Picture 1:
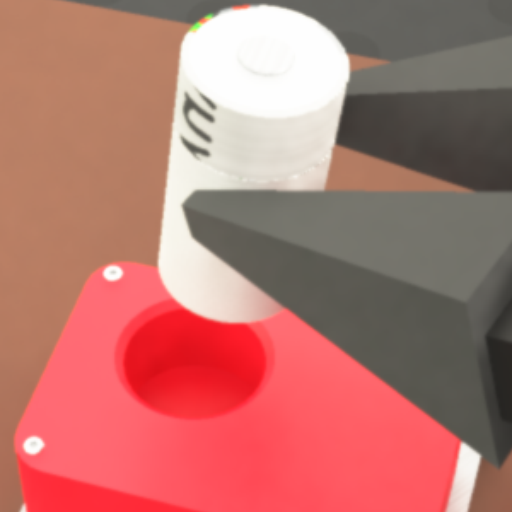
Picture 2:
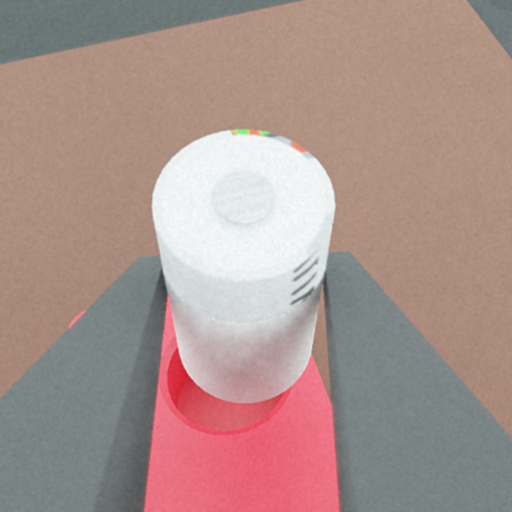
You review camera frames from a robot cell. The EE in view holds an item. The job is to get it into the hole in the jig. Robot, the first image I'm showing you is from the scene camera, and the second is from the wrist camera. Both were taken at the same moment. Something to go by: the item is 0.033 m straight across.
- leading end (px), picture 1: (232, 267)
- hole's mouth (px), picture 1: (194, 355)
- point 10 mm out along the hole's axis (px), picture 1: (194, 328)
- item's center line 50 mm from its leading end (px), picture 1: (258, 100)
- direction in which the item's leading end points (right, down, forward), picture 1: [-0.06, 0.64, 0.76]
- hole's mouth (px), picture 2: (226, 369)
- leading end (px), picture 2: (245, 338)
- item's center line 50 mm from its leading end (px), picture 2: (244, 231)
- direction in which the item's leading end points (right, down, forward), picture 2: [-0.02, 0.55, 0.83]
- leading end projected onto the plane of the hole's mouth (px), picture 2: (251, 388)
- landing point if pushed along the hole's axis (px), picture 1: (231, 347)
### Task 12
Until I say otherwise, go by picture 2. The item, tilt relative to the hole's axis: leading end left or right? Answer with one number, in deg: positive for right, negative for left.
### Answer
-2
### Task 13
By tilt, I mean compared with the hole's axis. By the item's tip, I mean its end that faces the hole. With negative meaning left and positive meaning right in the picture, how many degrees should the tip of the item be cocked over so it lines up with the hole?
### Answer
2°
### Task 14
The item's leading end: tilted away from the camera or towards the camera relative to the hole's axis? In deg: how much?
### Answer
away, 5°
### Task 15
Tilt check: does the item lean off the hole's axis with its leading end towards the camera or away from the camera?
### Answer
away
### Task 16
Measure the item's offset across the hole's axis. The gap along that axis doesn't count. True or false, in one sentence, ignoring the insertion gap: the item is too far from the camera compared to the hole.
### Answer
False, it is not too far from the camera.
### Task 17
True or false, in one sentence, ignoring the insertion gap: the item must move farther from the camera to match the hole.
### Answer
True, it must move farther from the camera.
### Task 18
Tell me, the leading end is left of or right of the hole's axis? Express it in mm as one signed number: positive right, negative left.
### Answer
+6.0
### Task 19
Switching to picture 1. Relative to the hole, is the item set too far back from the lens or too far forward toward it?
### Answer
Too far back from the lens, 2.4 mm.
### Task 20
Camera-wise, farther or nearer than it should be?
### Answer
Farther
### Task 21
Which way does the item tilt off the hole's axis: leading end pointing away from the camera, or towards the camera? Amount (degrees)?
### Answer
0°
